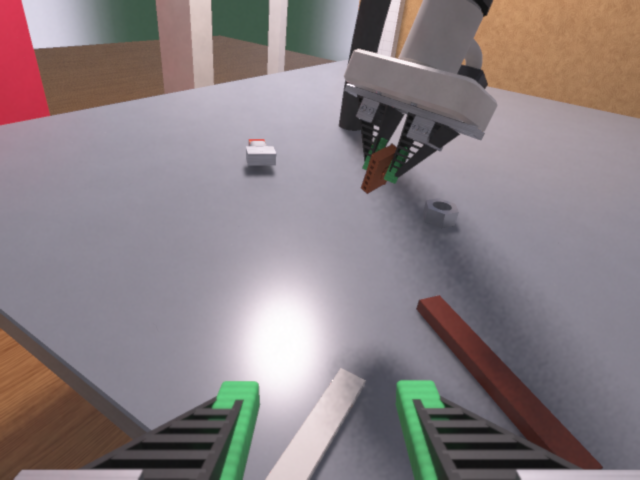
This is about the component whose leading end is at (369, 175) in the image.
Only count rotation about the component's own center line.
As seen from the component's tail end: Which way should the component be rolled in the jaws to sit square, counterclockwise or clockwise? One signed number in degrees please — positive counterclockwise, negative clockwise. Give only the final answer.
-19
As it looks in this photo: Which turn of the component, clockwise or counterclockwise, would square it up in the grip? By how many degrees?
Counterclockwise, 19°
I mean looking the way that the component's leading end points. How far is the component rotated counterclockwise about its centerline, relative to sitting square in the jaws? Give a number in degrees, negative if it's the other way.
19
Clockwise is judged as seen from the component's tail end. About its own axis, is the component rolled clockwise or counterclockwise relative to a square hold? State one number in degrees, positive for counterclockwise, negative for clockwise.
19
